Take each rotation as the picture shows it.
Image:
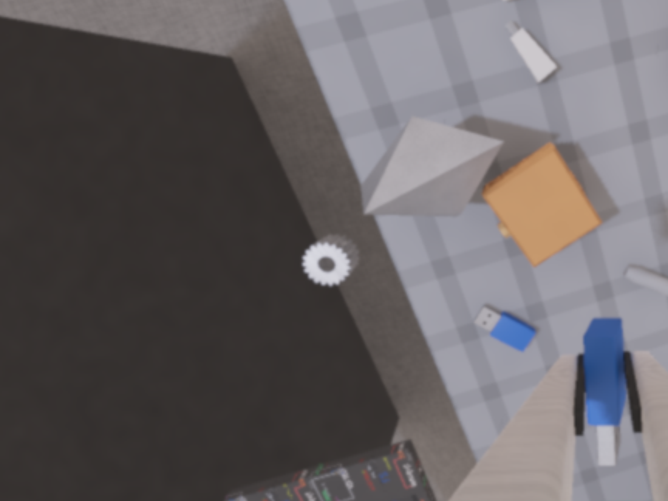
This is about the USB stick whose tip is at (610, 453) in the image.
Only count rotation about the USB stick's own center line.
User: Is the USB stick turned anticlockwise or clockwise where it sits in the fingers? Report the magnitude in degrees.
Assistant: 9.2° clockwise

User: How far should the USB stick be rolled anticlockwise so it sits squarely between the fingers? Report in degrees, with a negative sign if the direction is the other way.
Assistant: 9.2
